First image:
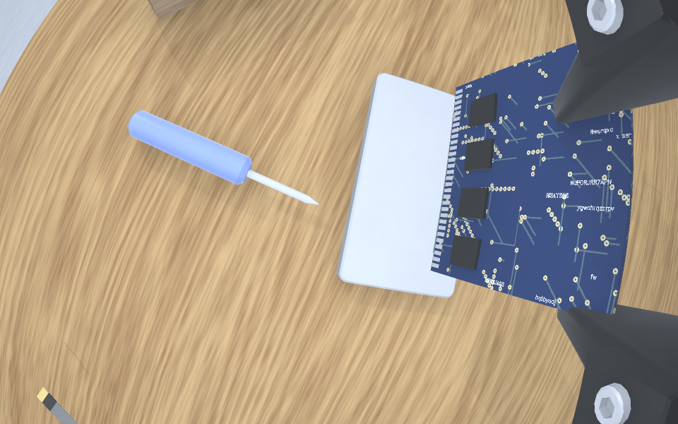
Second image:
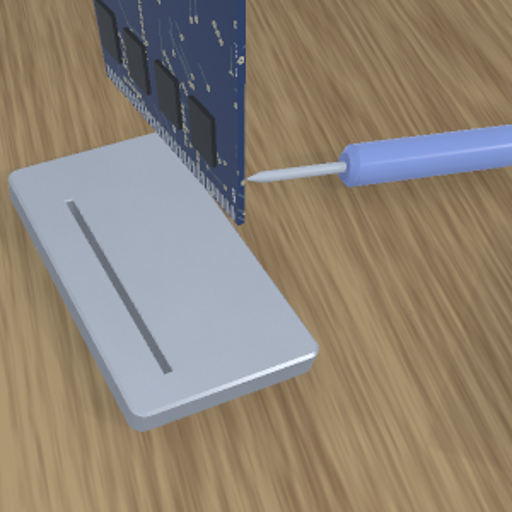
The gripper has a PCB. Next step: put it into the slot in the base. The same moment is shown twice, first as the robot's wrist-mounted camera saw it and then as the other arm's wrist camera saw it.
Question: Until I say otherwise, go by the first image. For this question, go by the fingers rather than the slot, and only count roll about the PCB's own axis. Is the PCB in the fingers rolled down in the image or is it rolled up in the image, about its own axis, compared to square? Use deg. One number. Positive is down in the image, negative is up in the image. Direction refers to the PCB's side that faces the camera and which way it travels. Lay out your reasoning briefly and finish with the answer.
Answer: Across its leading end, its midline runs from (432, 267) to (457, 91)
Square in the fingers, that would run from (446, 267) to (444, 87)
So it's rolled about 11° up in the image
So: -11
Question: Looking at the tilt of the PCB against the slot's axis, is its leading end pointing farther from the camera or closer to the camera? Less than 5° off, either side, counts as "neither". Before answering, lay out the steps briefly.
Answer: If it were straight, the PCB would be seen about 29° from end-on
It's seen about 38° from end-on
Its rear end leans 38 - 29 = 9° farther from the camera, so its leading end points closer to the camera
So: closer
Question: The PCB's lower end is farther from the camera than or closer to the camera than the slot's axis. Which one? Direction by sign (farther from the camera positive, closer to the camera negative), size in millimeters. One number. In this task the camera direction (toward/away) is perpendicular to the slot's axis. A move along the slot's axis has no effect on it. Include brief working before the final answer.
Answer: The first image: leading end at (447, 175), slot at (447, 179)
The second image: leading end at (169, 142), slot at (115, 279)
Let g be the gap along the axis, d the offset away from the first image's camera, and s the offset downward in the first image
s ≈ -1.4 mm
In the first image it looks 0.5 mm out along the axis: 0.49 g + 0.87 d + 0.01 s = 0.5
In the second image it looks 30.9 mm out along the axis: 0.68 g - 0.62 d + 0.4 s = 30.9
Solving: g = 30.9 mm, d = -16.8 mm
So: -16.8
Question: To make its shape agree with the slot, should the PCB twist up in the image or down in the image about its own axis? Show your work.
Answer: Across its leading end, its midline runs from (432, 267) to (457, 91)
Matched to the slot, that would run from (429, 267) to (459, 92)
So it's rolled about 2° down in the image
So: up
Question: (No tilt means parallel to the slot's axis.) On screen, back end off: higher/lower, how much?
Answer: Lower, 9°
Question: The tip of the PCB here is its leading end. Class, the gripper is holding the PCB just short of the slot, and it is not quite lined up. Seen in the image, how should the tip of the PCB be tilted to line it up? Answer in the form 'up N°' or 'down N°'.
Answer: down 9°
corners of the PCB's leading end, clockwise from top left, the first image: (455, 90), (458, 92), (434, 267), (430, 267)
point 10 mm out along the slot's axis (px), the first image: (458, 176)
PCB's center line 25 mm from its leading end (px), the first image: (503, 171)
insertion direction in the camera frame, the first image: [-0.17, 0.06, 0.98]
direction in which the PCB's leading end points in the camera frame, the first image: [-0.35, -0.04, 0.94]
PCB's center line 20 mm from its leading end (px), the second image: (160, 60)
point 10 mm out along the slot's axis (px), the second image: (117, 251)
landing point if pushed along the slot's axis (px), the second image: (156, 244)
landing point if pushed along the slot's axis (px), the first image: (412, 188)
